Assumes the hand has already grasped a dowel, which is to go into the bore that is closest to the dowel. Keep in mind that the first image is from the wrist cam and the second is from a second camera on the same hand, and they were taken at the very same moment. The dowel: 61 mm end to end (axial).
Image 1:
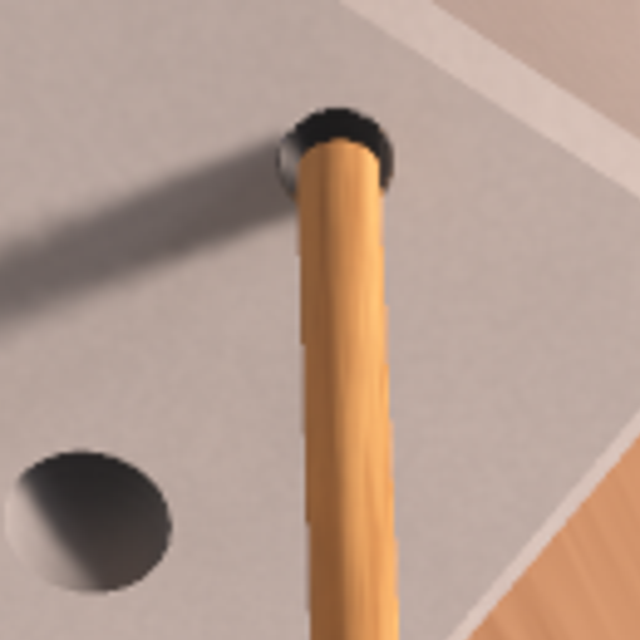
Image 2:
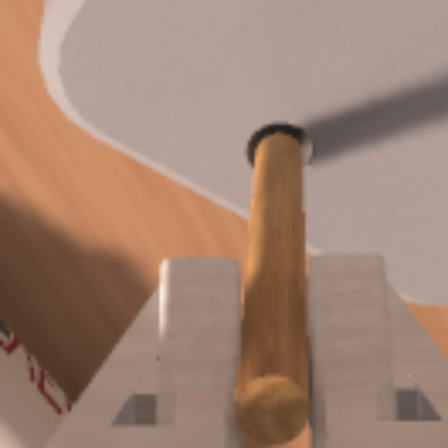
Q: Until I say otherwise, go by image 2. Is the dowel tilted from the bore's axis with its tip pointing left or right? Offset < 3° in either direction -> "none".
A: none

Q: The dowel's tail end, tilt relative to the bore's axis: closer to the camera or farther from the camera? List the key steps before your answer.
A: If it were straight, the dowel would be seen about 33° from end-on
It's seen about 13° from end-on
Its tail end leans 33 - 13 = 20° closer to the camera, so its tip points farther from the camera
So: Closer

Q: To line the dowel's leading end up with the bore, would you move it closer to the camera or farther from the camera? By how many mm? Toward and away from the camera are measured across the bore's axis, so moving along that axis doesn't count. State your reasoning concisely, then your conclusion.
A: Image 2: tip at (279, 156), bore at (280, 151)
Image 1: tip at (338, 171), bore at (335, 163)
Let g be the gap along the axis, d the offset away from image 2's camera, and s the offset to the right in image 2
s ≈ -0.1 mm
In image 2 it looks 0.5 mm out along the axis: 0.54 g + 0.84 d = 0.5
In image 1 it looks 0.4 mm out along the axis: 0.46 g - 0.89 d + 0.02 s = 0.4
Solving: g = 0.9 mm, d = 0.0 mm
So: 0.0 mm

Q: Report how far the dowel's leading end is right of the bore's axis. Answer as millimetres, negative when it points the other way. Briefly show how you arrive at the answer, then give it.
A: Tip at (279, 156), bore at (280, 151)
Gap along the axis ≈ 0.8 mm
Pushed straight in, it lands at (279, 151)
Its miss has a component of 1.2 px left
Scale that way ≈ 11.6 px/mm
Offset = 1.2 / 11.6 = 0.1 mm
So: -0.1
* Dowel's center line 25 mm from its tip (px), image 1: (353, 600)
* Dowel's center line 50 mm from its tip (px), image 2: (274, 343)
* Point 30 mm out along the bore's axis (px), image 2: (286, 371)
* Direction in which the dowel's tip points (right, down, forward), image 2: [0.02, -0.37, 0.93]
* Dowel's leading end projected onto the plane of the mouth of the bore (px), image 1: (338, 163)

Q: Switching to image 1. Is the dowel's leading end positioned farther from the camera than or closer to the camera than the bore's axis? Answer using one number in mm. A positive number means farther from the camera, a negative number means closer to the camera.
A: 0.0
